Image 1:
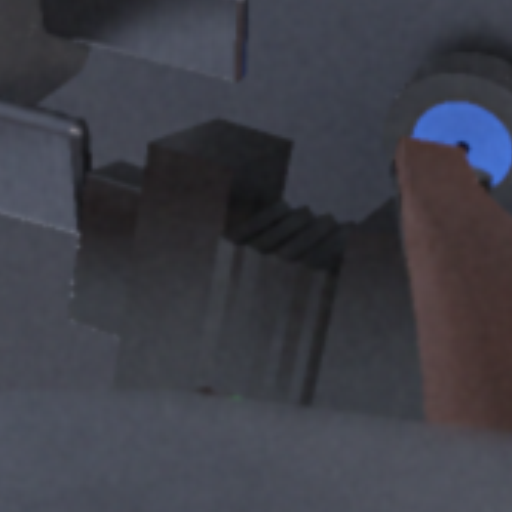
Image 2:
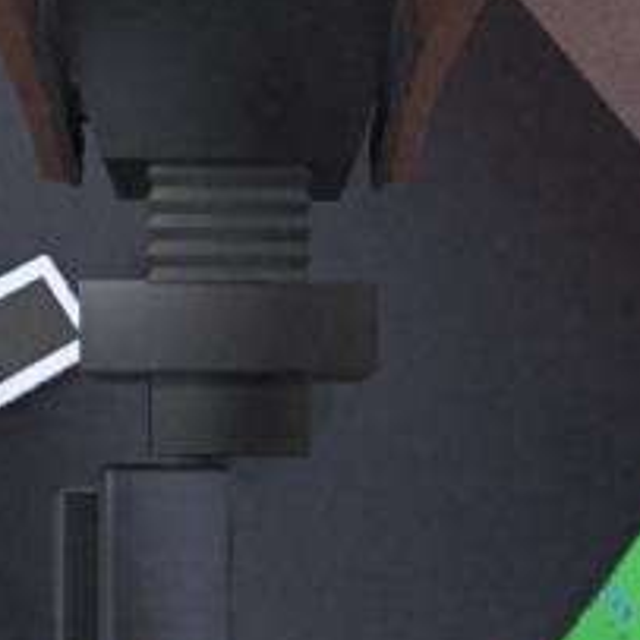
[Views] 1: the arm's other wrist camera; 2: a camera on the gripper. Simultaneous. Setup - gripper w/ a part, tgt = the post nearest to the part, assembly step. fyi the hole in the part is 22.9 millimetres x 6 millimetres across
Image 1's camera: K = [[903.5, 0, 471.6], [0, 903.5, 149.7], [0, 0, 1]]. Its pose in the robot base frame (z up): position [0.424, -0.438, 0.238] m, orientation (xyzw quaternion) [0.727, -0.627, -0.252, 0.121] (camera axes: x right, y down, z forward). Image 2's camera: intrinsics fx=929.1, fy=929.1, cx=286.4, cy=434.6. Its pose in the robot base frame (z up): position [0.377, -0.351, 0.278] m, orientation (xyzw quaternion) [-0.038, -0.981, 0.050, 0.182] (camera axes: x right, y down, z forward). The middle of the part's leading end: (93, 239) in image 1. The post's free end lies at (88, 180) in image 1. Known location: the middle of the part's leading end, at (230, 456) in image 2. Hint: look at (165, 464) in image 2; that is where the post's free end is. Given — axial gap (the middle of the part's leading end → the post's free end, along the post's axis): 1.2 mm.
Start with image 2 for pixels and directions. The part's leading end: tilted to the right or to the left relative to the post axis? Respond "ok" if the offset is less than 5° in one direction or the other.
ok
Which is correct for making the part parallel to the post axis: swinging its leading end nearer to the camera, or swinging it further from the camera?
Nearer
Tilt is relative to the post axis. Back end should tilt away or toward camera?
away
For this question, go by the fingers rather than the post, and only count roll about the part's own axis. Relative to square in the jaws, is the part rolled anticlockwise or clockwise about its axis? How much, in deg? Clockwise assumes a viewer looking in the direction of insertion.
0.0°
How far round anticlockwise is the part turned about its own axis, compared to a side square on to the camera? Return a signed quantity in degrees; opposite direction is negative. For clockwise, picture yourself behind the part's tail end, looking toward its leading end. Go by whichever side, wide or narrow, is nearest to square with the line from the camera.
0.1
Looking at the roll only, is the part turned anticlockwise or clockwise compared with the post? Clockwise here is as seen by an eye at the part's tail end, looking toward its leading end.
Clockwise
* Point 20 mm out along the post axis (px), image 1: (208, 212)
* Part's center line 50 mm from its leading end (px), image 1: (382, 336)
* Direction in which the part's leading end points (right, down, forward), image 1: [-0.95, -0.28, 0.17]
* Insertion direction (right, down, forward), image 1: [-0.96, -0.25, 0.10]
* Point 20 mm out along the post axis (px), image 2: (164, 340)
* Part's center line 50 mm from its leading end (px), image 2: (229, 149)
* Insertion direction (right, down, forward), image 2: [0.02, 0.99, -0.11]
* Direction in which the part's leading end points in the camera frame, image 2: [0.01, 1.00, -0.04]
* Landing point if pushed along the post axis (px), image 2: (230, 464)
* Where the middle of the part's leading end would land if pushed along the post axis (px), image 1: (86, 237)
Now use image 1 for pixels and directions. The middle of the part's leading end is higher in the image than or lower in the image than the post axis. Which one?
Lower
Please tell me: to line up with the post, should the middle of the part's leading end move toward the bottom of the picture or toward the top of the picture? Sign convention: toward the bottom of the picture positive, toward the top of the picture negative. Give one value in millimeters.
-9
